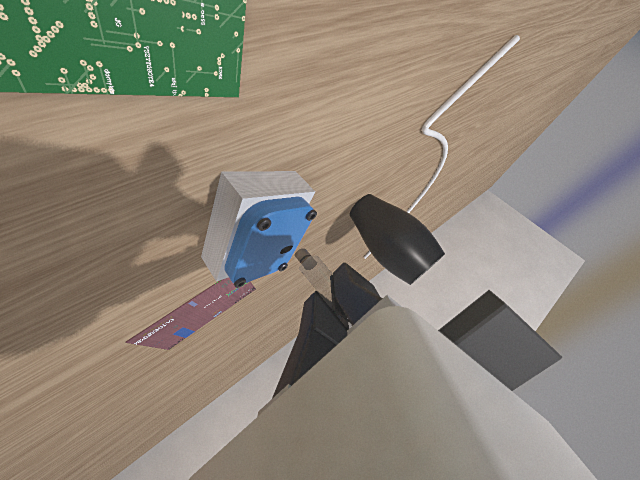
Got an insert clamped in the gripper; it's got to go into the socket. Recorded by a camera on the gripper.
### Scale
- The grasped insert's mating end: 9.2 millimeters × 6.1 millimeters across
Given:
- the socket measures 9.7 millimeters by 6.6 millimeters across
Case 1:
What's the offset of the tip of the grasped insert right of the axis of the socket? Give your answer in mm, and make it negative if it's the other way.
5.2

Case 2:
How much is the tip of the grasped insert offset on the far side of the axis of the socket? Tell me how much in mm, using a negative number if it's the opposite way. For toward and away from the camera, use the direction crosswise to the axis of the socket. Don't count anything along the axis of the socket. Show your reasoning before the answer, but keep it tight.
Tip at (300, 252), socket at (286, 249)
Gap along the axis ≈ 10.3 mm
Pushed straight in, it lands at (289, 239)
Its miss has a component of 6.0 px closer to the camera
Scale that way ≈ 0.73 px/mm
Offset = 6.0 / 0.73 = 8.2 mm
=> -8.2

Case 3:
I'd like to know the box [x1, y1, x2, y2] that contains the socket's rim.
[279, 245, 292, 254]

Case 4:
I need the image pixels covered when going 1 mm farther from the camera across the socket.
0.7

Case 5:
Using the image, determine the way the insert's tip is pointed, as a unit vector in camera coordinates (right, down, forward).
[-0.62, -0.70, 0.35]

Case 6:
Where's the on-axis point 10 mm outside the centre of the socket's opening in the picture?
(296, 261)
